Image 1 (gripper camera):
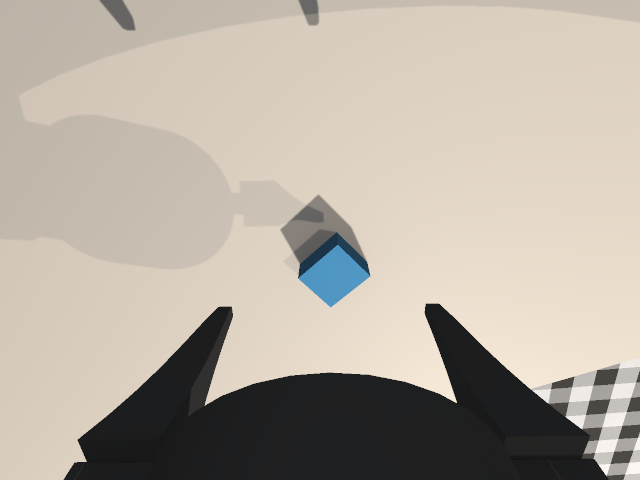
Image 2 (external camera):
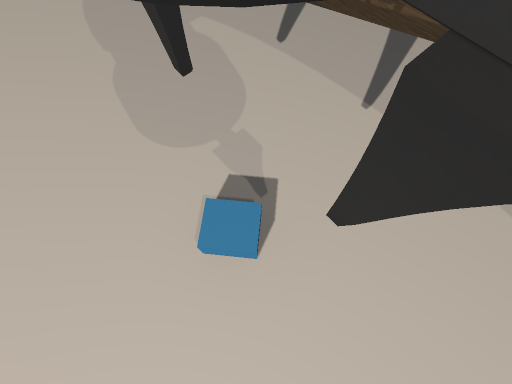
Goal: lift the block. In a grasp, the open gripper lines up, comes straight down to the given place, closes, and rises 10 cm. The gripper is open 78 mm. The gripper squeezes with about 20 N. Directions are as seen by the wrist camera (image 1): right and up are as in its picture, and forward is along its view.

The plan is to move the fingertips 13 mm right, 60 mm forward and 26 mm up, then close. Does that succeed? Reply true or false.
false

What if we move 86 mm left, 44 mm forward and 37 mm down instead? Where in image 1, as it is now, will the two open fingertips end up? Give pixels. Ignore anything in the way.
(88, 365) and (236, 363)
